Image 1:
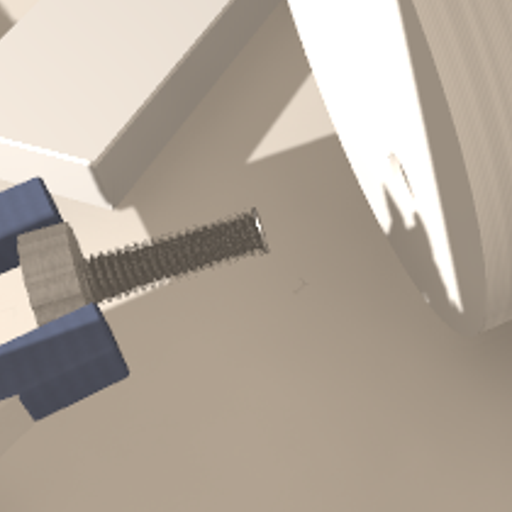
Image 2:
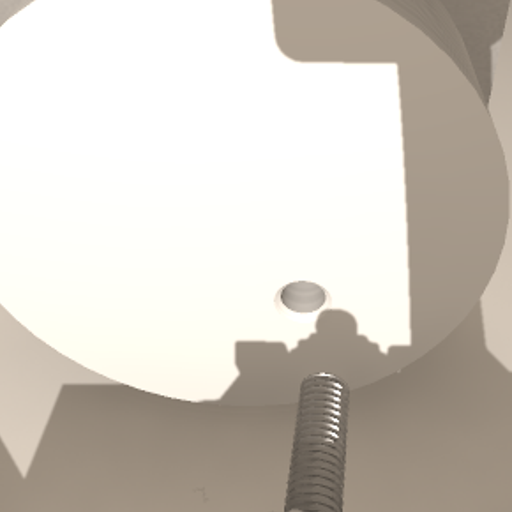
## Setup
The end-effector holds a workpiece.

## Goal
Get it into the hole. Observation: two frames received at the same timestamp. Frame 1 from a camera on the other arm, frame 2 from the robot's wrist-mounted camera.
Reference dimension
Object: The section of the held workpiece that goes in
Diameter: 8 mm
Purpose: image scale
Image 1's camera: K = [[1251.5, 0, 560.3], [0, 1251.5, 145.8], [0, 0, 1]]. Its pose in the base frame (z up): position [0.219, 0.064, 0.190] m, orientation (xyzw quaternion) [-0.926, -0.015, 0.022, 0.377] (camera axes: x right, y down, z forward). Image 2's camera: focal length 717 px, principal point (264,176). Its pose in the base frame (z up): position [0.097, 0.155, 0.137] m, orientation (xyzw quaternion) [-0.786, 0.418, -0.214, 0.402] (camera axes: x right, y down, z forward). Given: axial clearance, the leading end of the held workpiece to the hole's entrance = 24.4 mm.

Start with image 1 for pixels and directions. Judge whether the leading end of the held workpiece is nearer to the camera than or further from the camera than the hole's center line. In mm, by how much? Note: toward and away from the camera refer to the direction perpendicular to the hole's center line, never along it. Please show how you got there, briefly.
Image 1: tip at (262,229), hole at (402,183)
Image 2: tip at (324,388), hole at (303,302)
Let g be the gap along the axis, d the offset away from image 1's camera, and s the offset downward in image 1
s ≈ -1.2 mm
In image 1 it looks 22.7 mm out along the axis: 0.98 g + 0.18 d = 22.7
In image 2 it looks 3.9 mm across the axis (right is positive): -0.68 d + 0.73 s = 3.9
Solving: g = 24.5 mm, d = -7.0 mm
So: Nearer, 7.0 mm
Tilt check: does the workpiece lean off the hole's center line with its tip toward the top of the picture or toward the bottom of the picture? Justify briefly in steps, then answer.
Tip at (262,229)
30 mm back along its center line: (62,289)
If it were straight, that would be at (67,305)
The difference has a component of 16.5 px toward the top of the picture
At about 6.76 px/mm, that's 16.5 / 6.76 = 2.4 mm
Its tail end leans asin(2.4 / 30) = 5° that way, so its tip points toward the bottom of the picture
So: Down
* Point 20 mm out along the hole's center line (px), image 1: (288,227)
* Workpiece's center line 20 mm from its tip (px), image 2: (313,504)
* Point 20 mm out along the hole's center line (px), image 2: (300,388)
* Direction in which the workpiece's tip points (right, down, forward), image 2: [0.15, -0.55, 0.82]
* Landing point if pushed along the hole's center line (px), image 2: (324,280)
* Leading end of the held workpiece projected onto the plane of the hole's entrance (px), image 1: (407,173)
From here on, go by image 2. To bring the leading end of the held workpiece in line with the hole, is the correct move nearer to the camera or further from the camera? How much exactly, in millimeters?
Further, 5.8 mm
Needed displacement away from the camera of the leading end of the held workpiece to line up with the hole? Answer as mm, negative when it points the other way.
5.8
